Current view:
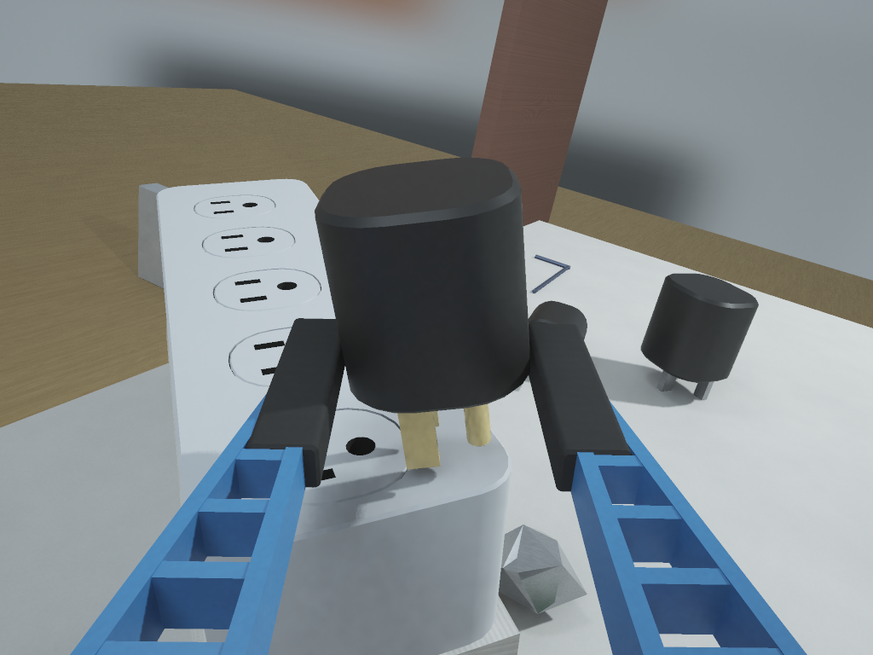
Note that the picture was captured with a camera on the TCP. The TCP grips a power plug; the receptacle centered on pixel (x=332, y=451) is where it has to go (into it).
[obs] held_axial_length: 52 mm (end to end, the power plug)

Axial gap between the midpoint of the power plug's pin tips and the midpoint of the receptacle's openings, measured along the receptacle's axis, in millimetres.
5.0 mm
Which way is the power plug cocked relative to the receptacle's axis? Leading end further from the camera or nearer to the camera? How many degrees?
0.8° nearer
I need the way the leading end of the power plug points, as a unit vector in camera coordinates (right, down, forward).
[0.11, 0.88, 0.46]
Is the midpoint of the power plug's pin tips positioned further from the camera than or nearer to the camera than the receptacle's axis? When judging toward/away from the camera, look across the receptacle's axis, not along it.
Nearer
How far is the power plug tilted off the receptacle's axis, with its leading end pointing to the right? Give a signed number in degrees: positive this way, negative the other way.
+8.1
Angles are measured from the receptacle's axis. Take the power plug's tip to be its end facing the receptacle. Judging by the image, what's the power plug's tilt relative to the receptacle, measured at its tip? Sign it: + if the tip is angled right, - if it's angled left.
8.1°
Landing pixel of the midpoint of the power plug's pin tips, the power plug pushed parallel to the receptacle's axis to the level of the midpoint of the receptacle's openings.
(448, 463)
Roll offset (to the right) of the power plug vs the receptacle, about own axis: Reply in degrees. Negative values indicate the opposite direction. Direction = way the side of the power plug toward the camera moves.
-20.7
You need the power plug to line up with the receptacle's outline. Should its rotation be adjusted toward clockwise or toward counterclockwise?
It should be adjusted toward counterclockwise.
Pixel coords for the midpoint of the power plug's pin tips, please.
(449, 443)
